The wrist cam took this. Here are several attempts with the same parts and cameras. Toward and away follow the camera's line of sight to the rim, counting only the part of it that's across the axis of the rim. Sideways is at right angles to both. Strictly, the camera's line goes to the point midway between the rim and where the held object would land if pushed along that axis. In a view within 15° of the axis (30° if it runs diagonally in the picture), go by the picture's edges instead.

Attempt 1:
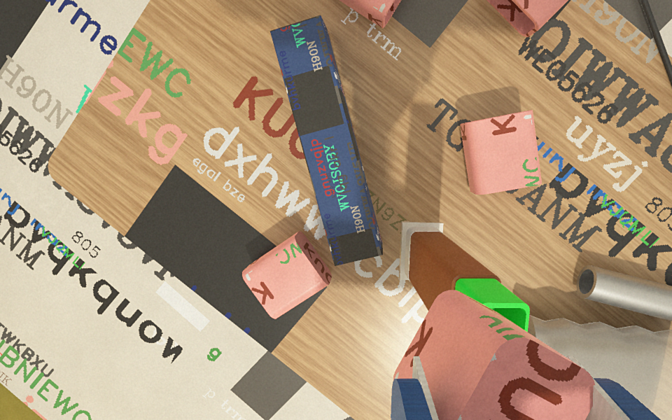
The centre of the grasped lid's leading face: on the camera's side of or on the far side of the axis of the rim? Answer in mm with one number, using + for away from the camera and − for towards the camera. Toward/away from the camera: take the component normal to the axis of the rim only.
-13.6
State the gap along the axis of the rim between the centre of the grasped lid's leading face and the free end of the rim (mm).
11.1 mm

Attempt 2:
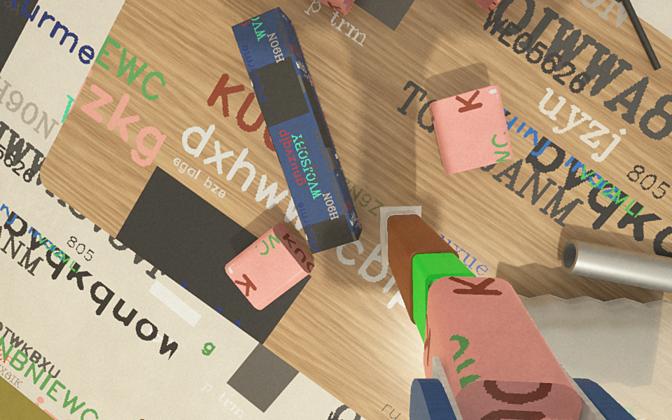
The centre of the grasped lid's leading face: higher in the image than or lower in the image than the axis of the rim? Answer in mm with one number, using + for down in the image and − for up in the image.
-2.2
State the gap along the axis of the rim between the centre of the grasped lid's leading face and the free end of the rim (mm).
13.2 mm

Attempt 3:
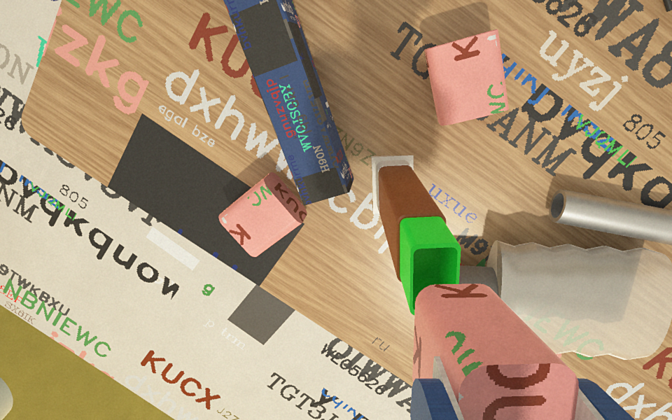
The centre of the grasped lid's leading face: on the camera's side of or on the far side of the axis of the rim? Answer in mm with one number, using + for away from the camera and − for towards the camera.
+4.0
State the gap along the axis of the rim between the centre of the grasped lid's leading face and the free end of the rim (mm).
20.1 mm

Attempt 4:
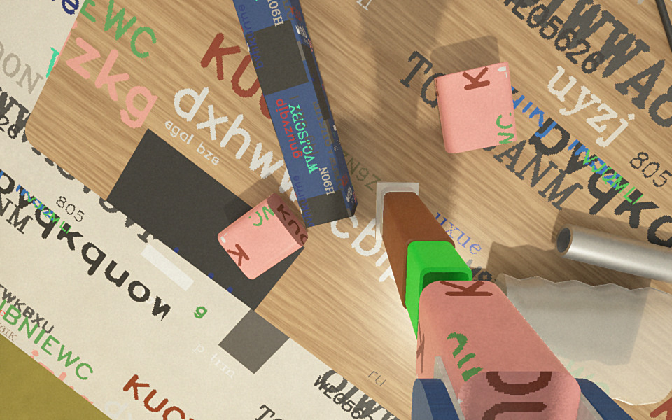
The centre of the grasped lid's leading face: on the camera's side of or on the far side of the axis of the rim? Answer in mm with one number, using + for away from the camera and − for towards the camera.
0.0
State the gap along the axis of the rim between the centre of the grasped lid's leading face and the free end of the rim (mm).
13.2 mm

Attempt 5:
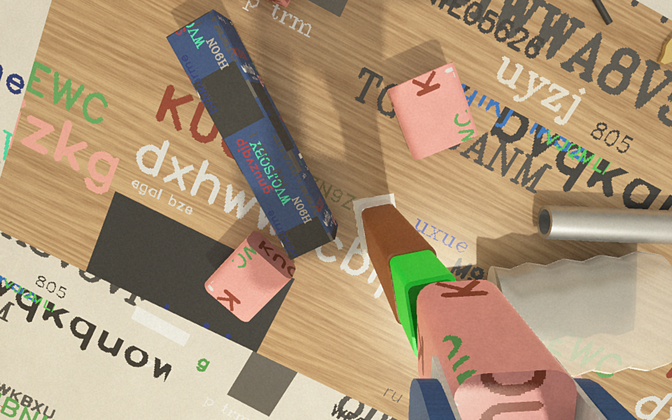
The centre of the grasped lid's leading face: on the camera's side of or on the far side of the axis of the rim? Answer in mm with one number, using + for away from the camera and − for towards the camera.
-0.4
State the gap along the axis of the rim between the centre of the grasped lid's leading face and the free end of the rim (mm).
11.8 mm

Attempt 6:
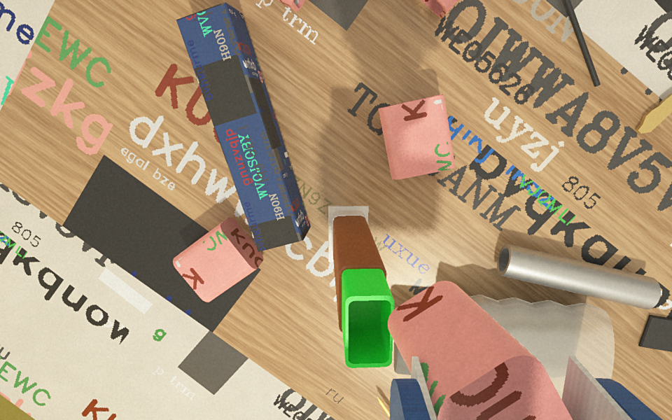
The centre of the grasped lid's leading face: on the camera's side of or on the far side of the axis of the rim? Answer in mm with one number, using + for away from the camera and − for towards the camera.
-3.2
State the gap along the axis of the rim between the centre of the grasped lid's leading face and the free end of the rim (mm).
19.0 mm

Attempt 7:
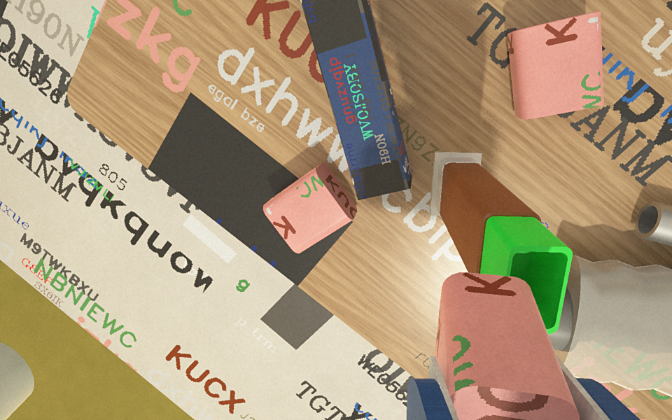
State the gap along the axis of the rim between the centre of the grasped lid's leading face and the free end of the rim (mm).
2.9 mm

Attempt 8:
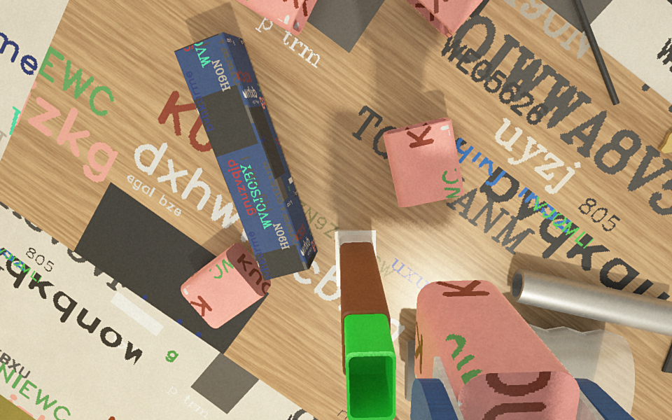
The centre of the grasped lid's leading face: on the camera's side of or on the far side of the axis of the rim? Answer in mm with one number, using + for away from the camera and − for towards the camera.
-17.9
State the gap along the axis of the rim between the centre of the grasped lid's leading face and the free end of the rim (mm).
11.0 mm
